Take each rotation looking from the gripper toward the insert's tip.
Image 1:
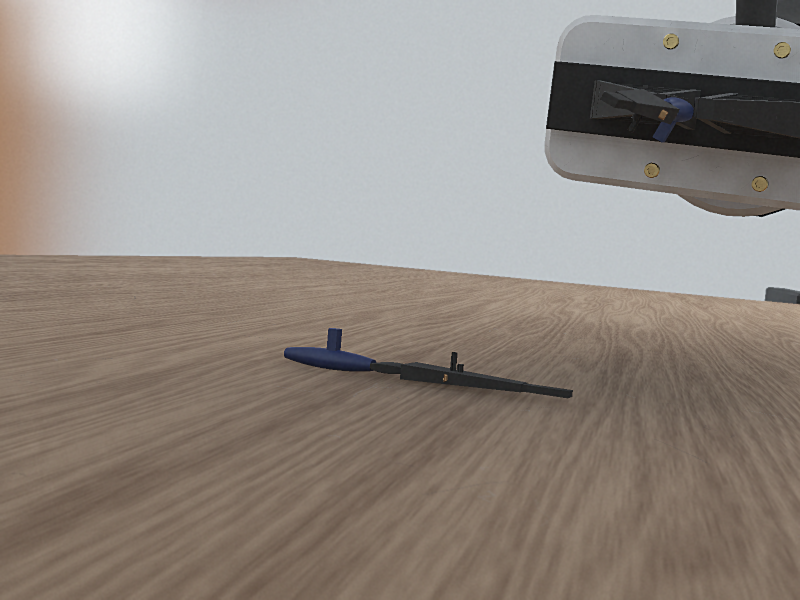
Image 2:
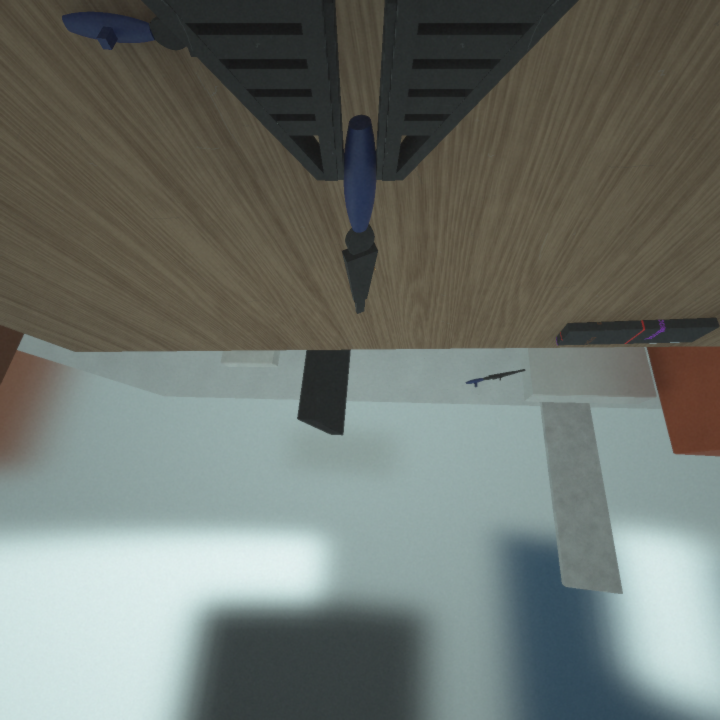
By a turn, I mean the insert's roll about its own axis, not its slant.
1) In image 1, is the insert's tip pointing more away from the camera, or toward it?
toward
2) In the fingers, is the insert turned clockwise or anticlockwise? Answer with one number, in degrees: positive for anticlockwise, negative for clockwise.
23
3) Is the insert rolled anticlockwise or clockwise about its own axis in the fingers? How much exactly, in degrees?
23° anticlockwise
